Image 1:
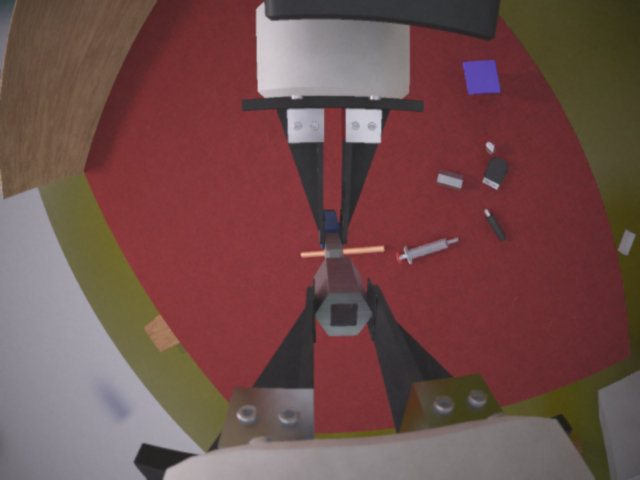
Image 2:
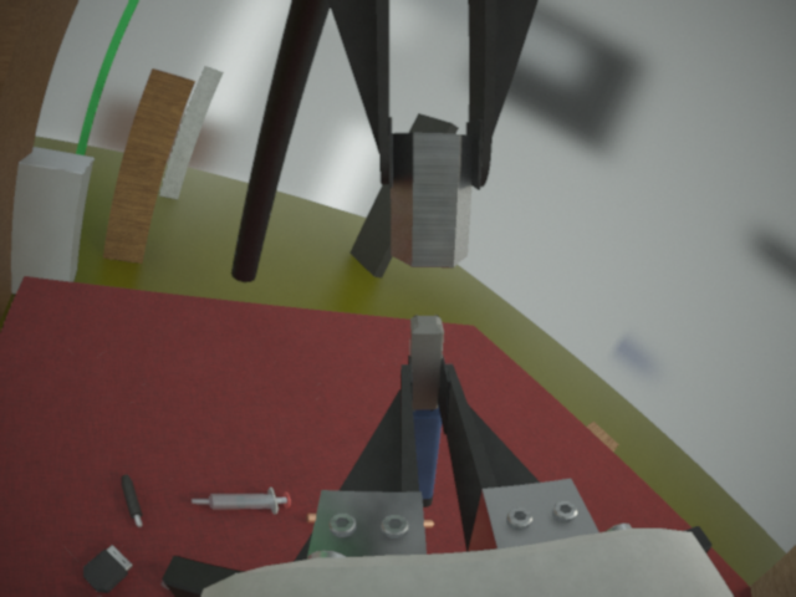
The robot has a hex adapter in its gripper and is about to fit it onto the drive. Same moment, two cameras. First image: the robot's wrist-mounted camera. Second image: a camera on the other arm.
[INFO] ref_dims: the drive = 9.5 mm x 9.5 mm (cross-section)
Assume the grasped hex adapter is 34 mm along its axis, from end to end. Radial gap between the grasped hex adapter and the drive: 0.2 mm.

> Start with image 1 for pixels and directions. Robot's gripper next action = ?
It's lined up and straight, so slide it straight on.
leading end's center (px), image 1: (337, 275)
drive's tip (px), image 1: (334, 259)
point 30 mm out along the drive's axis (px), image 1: (339, 285)
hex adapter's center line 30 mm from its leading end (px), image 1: (343, 309)
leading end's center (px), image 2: (429, 256)
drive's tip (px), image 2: (427, 319)
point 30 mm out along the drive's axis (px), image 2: (430, 221)
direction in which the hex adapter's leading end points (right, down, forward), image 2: [0.00, 0.90, 0.44]
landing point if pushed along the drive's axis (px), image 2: (427, 319)
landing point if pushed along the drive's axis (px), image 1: (334, 259)
